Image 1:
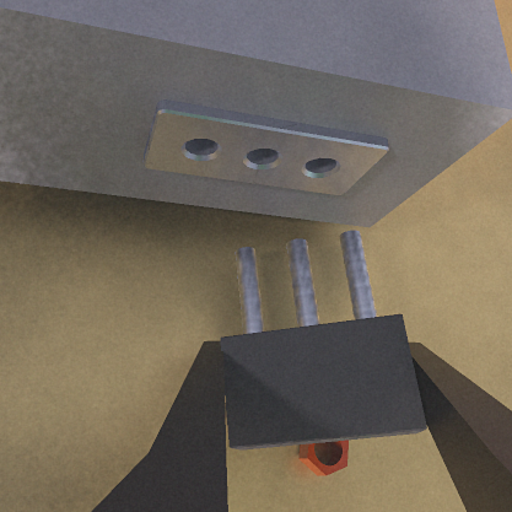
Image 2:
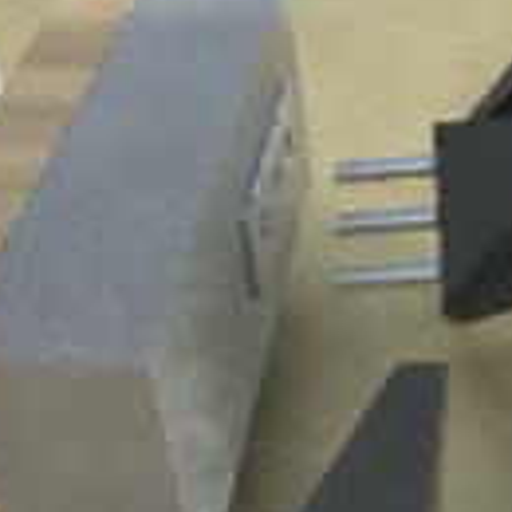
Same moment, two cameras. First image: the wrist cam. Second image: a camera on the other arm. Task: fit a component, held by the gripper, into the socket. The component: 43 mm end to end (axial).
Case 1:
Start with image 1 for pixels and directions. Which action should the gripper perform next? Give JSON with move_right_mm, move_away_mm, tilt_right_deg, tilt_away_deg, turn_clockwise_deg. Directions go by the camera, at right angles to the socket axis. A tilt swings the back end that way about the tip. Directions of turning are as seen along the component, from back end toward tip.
{"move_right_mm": -6.2, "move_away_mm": -26.5, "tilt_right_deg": -5, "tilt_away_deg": 0, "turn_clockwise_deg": 27}
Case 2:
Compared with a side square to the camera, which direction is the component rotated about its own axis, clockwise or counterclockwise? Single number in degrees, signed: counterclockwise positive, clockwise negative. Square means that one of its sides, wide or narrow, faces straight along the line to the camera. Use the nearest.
1
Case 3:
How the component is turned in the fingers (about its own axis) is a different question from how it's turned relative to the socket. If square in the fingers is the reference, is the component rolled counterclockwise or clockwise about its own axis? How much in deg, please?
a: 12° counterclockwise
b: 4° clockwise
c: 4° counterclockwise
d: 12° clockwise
a
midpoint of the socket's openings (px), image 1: (262, 159)
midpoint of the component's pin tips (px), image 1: (296, 243)
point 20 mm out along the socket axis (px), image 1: (265, 257)
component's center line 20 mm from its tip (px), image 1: (309, 327)
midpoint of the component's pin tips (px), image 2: (335, 224)
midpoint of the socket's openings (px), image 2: (278, 184)
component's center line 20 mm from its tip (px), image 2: (433, 217)
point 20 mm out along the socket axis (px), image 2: (385, 185)
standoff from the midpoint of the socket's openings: 6 mm
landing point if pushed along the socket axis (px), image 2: (304, 224)
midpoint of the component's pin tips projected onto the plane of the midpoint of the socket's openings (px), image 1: (295, 217)
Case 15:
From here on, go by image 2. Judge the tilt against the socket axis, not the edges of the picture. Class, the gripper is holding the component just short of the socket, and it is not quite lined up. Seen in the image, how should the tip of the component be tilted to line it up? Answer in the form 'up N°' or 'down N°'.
up 4°
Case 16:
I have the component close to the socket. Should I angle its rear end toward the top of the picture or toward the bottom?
Bottom
